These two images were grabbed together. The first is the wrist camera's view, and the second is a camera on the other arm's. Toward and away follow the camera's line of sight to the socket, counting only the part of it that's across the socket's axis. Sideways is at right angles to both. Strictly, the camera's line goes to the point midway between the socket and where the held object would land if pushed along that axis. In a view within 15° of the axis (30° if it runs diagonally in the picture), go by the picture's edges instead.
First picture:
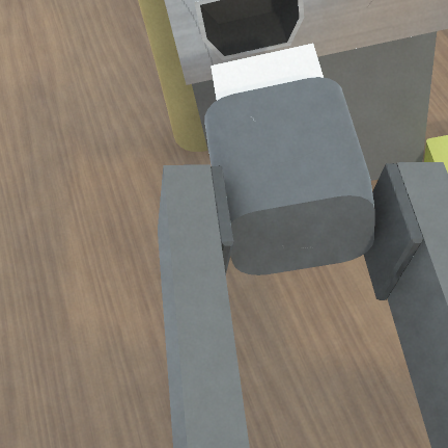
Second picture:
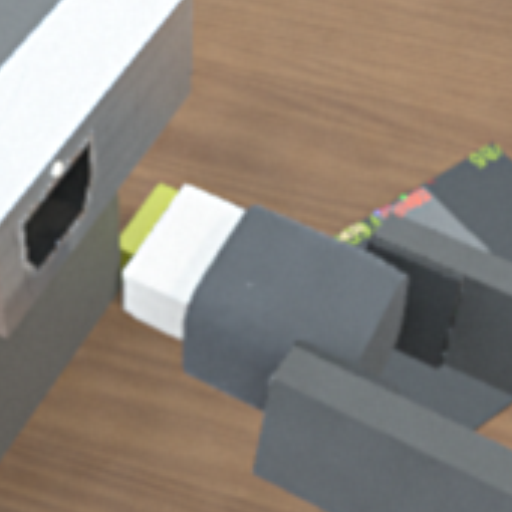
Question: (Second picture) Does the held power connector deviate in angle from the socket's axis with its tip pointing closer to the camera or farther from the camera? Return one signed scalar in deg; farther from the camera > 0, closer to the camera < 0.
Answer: 0
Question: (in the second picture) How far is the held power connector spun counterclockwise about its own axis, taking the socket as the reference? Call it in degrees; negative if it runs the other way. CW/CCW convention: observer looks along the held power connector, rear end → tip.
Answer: 0
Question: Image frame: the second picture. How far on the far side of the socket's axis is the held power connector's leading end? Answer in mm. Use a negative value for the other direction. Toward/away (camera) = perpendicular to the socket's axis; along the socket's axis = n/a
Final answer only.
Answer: 0
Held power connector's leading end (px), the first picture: (265, 81)
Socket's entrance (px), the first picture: (251, 22)
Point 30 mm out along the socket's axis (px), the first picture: (274, 123)
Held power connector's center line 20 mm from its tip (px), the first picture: (282, 156)
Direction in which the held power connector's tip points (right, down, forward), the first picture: [-0.02, -0.79, 0.62]
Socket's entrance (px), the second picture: (59, 210)
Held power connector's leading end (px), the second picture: (155, 256)
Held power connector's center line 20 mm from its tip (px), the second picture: (267, 309)
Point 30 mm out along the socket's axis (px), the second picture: (219, 286)
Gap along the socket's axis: 18 mm
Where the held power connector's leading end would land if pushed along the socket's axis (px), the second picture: (59, 211)
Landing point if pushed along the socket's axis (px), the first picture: (251, 23)
